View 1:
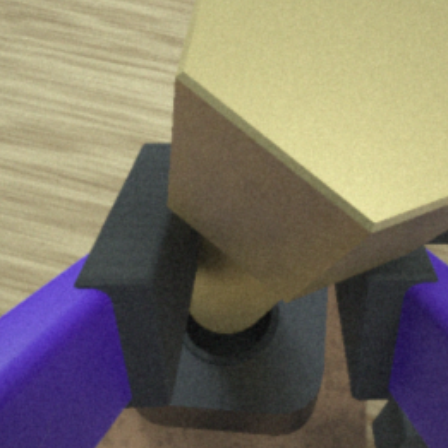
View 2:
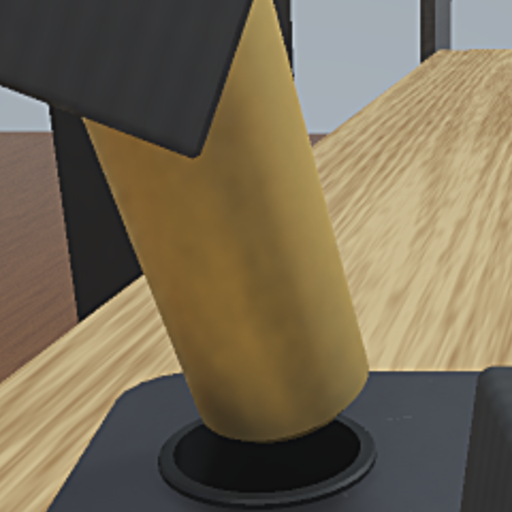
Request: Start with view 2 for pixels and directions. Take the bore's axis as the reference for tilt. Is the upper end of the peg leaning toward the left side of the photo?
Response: Yes
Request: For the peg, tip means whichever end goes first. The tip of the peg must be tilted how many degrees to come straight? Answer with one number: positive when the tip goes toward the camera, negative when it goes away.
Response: +11°
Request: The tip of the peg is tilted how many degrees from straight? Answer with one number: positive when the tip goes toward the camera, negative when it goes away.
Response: -11°
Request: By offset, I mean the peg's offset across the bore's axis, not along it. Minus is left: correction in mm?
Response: -2.8 mm
